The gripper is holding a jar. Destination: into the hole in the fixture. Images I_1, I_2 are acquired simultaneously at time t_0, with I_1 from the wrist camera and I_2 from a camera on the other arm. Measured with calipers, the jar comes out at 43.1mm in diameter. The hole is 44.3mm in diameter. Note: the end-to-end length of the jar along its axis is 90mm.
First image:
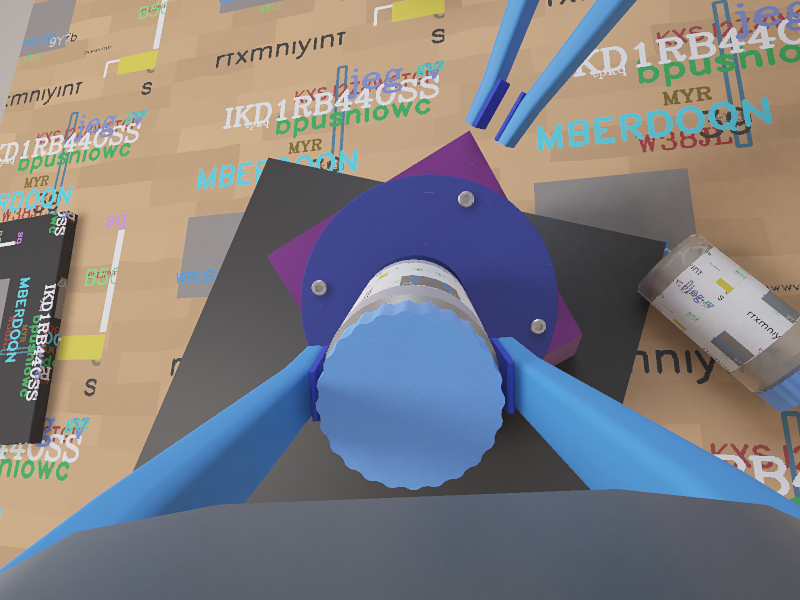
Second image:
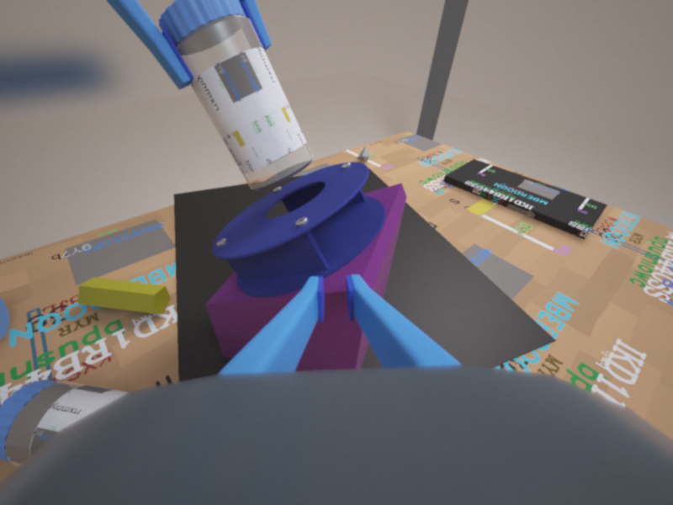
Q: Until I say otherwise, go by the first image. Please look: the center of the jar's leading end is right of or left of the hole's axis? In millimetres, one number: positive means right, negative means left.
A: -1.0
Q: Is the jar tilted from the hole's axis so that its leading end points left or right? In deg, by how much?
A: 2 deg right
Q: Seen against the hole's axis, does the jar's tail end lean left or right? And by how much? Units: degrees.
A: 2 deg left
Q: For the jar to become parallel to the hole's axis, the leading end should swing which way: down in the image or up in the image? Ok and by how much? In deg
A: 1 deg down
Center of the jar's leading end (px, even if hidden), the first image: [414, 313]
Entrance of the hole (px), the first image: [415, 307]
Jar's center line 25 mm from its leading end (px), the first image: [413, 329]
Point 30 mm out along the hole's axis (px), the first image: [417, 322]
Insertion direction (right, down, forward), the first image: [0.01, -0.17, 0.99]
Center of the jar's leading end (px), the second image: [283, 175]
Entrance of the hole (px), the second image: [294, 198]
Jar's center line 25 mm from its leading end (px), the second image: [263, 136]
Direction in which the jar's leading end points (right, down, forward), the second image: [0.41, 0.81, 0.42]
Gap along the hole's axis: 16.6 mm
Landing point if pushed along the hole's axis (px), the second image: [296, 198]
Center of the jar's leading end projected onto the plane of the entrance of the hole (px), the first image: [413, 306]
